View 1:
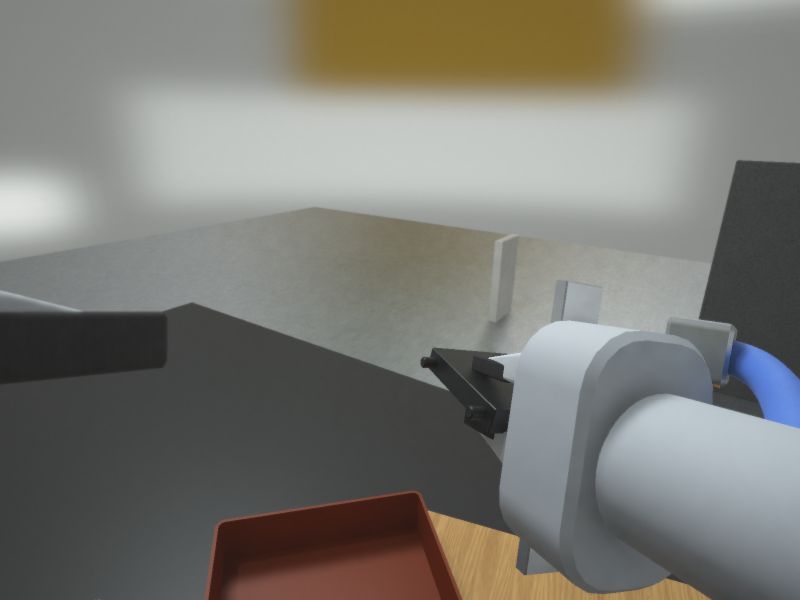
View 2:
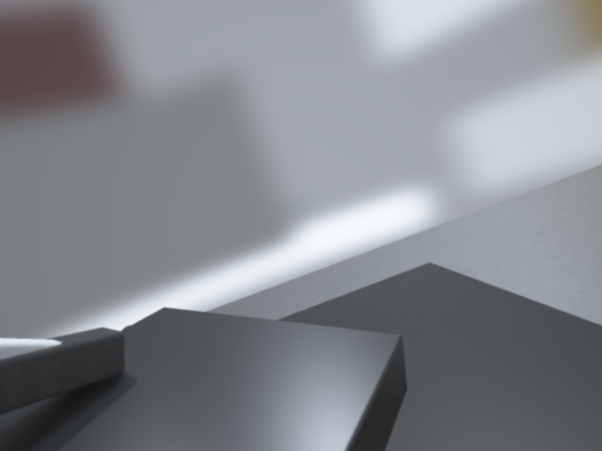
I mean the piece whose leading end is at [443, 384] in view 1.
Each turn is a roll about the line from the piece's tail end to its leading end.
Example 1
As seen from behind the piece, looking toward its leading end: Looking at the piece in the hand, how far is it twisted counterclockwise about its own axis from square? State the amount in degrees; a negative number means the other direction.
+15.2
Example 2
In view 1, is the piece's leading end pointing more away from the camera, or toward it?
toward
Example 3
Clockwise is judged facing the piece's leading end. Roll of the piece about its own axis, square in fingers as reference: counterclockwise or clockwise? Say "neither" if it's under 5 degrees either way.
clockwise
